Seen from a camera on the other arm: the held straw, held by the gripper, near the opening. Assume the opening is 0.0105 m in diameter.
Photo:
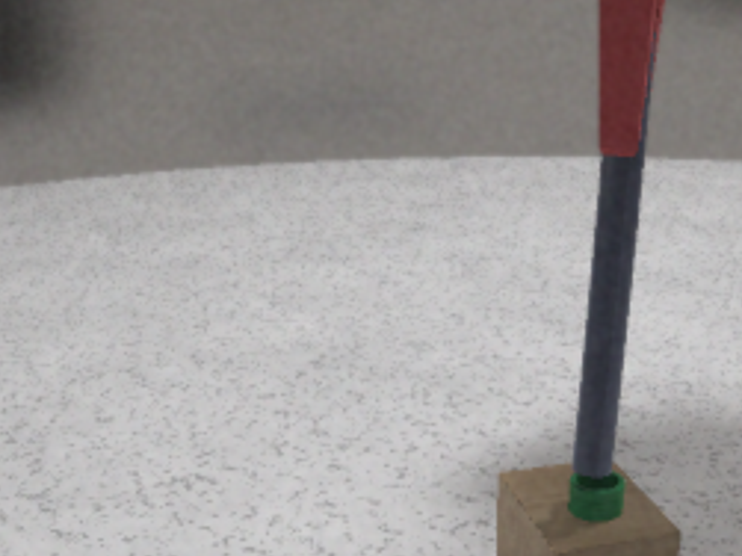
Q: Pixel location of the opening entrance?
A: [597, 479]
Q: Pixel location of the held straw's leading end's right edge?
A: [611, 472]
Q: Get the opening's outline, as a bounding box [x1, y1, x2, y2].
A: [575, 469, 619, 489]
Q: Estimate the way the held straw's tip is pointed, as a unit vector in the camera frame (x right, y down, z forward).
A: [-0.08, 0.95, 0.30]
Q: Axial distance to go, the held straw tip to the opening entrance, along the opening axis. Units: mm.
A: 5 mm
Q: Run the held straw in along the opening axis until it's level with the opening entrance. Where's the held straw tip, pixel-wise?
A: [590, 488]
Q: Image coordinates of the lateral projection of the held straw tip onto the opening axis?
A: [599, 461]
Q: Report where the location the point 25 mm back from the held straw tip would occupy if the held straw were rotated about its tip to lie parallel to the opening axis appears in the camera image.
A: [598, 370]
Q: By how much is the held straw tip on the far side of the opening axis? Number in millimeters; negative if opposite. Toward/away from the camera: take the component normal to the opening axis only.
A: -5
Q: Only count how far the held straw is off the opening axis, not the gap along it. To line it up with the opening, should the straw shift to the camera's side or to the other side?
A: the other side
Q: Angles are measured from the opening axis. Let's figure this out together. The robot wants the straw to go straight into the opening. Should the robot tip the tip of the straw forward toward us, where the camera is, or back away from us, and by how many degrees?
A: Back away from us, 8 degrees.
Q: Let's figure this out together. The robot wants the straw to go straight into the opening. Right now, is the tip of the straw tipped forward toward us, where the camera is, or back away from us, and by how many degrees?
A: Forward toward us, 8 degrees.
